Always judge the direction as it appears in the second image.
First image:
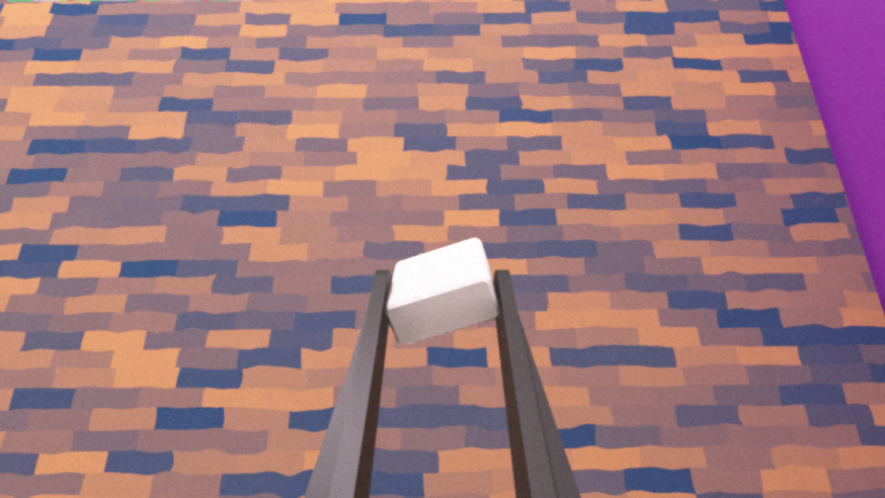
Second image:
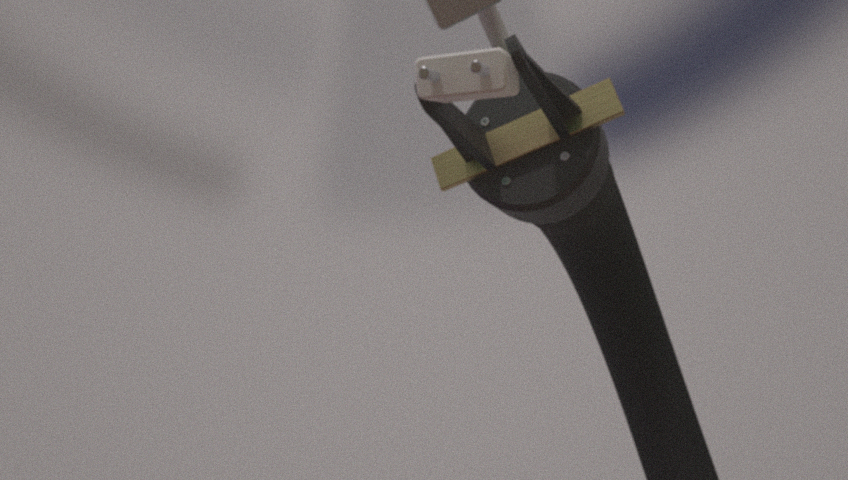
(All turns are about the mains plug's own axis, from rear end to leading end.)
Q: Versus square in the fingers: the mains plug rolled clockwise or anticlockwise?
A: clockwise
